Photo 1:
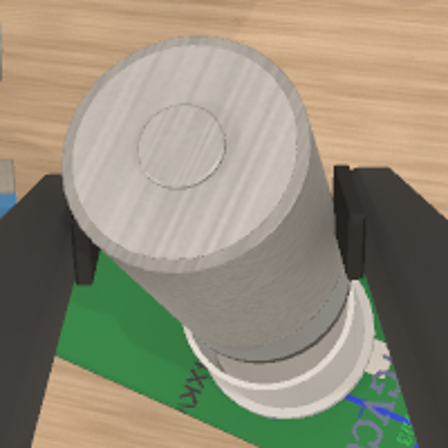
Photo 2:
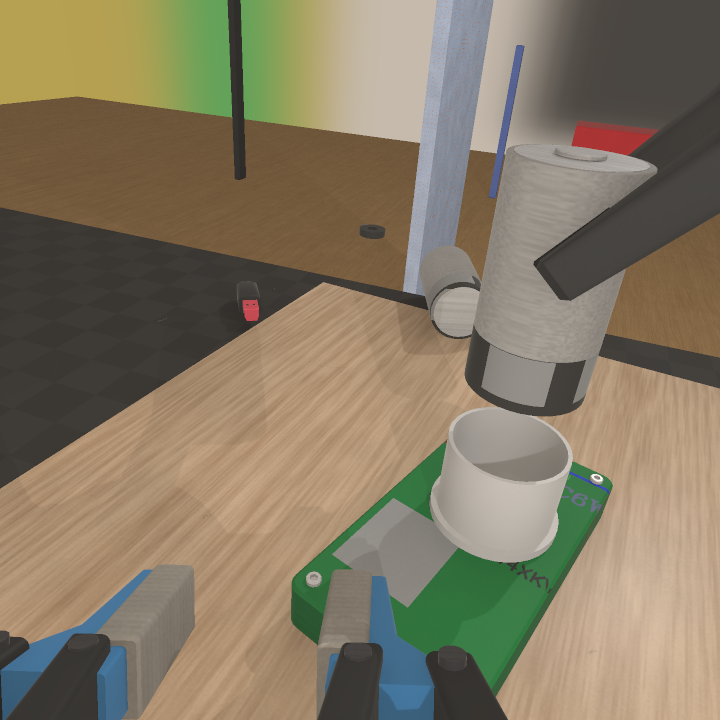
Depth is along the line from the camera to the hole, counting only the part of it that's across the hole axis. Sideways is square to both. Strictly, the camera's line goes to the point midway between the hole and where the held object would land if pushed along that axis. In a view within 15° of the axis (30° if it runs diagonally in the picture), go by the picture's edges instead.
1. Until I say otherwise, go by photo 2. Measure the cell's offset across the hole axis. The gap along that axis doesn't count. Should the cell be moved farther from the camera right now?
No
